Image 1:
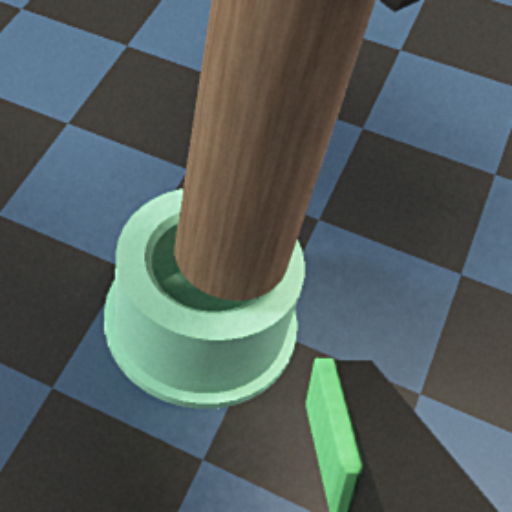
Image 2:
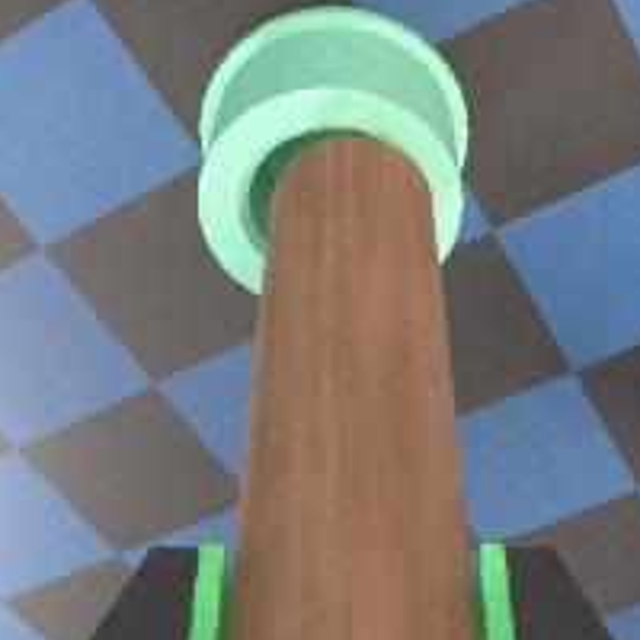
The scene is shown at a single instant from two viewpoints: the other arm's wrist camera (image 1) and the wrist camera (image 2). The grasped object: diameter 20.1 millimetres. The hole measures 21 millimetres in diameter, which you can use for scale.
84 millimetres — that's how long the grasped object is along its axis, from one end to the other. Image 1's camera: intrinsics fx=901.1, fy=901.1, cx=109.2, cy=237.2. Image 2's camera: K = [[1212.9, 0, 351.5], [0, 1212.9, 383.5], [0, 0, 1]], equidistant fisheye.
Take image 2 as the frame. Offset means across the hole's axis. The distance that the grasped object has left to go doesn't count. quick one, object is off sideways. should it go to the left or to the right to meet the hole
to the left

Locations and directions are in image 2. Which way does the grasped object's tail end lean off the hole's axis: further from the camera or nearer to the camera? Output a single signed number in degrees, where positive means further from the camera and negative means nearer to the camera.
-1

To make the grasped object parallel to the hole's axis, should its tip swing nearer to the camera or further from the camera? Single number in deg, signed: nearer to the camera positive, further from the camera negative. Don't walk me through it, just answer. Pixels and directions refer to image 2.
1

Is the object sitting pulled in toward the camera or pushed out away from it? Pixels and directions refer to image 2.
Pulled in toward the camera, 2.2 mm.

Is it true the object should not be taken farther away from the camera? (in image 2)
No

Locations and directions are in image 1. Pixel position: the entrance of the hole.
(209, 258)

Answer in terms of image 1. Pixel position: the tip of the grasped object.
(230, 256)

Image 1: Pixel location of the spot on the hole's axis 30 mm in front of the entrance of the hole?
(228, 144)

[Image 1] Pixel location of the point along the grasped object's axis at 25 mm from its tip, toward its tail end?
(252, 162)

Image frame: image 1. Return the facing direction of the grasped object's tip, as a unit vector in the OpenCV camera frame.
[-0.03, 0.60, 0.80]

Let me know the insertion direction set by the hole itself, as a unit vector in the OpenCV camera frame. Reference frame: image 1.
[-0.01, 0.61, 0.80]

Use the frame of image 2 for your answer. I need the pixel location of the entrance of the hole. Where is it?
(329, 207)

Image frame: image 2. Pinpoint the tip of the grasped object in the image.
(351, 202)

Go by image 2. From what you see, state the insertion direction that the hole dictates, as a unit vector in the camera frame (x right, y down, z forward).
[0.02, -0.63, 0.77]

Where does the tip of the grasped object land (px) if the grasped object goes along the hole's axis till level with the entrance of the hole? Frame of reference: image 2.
(352, 193)

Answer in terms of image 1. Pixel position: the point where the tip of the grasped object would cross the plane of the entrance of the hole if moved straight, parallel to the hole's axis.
(229, 264)
